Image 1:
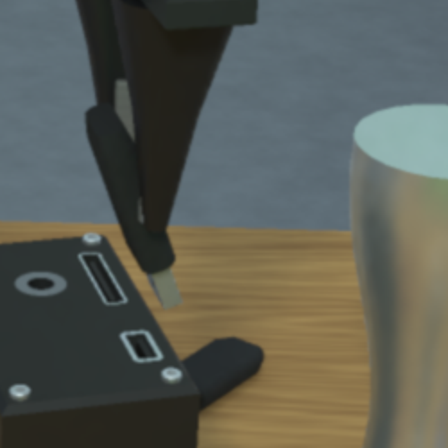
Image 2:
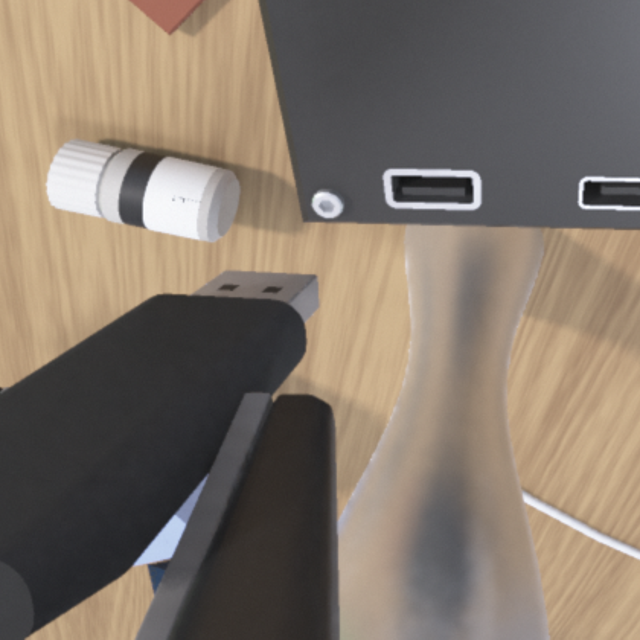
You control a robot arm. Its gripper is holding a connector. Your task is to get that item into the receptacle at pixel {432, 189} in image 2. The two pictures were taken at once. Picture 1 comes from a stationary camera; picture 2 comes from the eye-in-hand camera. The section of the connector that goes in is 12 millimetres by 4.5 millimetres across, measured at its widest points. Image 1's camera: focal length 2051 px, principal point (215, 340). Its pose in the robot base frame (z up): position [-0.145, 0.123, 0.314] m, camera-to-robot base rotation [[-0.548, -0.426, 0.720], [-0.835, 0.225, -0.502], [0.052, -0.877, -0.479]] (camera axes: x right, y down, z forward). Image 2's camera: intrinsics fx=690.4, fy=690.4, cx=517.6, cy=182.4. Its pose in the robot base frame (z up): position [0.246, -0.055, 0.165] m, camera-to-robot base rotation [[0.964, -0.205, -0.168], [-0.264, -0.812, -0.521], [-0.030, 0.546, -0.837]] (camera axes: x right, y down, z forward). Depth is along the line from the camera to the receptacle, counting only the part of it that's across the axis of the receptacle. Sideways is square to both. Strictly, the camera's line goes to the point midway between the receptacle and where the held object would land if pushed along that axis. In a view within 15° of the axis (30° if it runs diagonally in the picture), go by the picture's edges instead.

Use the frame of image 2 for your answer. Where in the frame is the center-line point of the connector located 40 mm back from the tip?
(23, 504)
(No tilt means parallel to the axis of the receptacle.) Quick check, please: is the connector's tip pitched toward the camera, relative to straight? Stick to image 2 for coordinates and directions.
No
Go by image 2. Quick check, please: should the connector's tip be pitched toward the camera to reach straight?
Yes
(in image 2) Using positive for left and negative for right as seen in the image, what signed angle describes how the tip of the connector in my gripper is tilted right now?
-11°
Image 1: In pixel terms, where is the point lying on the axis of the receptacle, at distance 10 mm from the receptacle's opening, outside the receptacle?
(142, 309)
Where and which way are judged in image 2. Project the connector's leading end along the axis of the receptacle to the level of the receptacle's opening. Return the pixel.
(321, 188)
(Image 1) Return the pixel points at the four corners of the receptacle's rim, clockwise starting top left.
(124, 335), (144, 332), (158, 357), (138, 359)
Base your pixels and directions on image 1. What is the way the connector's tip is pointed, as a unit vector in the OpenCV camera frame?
[0.26, 0.76, 0.60]
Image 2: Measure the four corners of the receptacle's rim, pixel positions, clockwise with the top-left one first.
(390, 174), (473, 176), (474, 204), (393, 202)
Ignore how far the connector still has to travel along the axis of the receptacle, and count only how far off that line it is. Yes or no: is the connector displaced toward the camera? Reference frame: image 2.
No
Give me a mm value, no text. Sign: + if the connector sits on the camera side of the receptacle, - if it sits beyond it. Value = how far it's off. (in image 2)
-7
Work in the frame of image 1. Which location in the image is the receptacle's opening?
(141, 346)
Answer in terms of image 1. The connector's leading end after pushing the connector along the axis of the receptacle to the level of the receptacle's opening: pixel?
(162, 381)
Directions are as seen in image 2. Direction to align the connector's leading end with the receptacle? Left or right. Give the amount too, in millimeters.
right, 16 mm
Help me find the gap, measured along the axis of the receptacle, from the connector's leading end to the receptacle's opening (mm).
23 mm
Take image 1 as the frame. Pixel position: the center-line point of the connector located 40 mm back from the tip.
(114, 149)
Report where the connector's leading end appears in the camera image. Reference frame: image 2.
(272, 288)
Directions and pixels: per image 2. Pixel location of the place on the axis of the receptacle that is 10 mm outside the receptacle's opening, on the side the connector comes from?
(423, 229)
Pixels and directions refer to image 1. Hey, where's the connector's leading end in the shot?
(166, 293)
